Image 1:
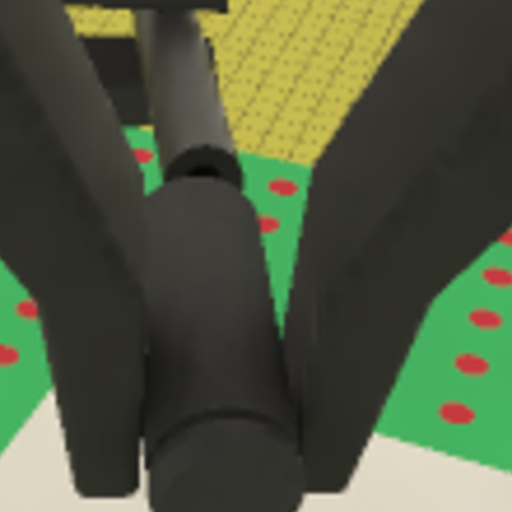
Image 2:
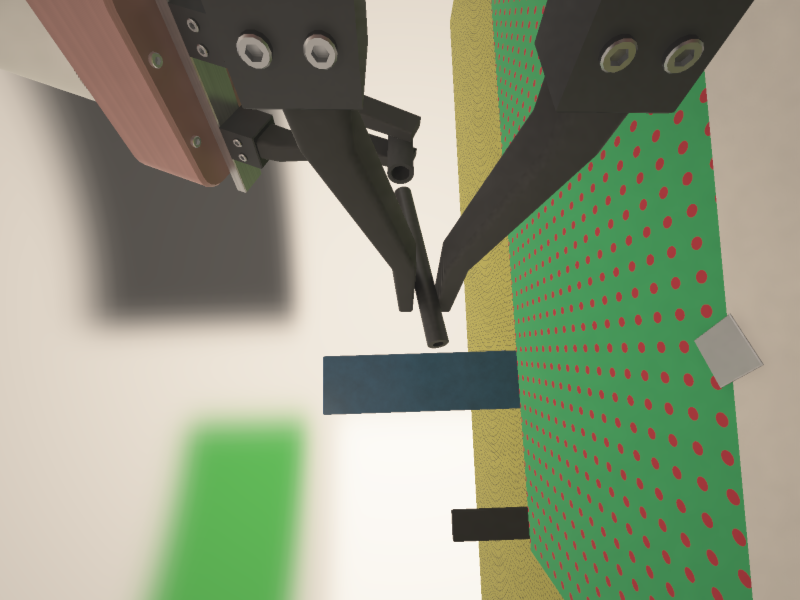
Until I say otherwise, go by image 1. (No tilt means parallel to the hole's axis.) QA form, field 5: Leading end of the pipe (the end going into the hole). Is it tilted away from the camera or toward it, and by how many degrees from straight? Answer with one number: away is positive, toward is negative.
-10°
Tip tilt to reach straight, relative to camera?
10° away from the camera.
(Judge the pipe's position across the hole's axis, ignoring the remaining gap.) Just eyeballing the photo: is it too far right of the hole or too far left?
It's too far right.
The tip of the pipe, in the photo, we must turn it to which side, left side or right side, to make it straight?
left
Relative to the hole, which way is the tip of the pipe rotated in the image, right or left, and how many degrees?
Right, 2 degrees
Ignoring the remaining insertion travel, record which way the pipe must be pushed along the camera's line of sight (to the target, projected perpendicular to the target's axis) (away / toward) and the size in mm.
Toward, 1 mm
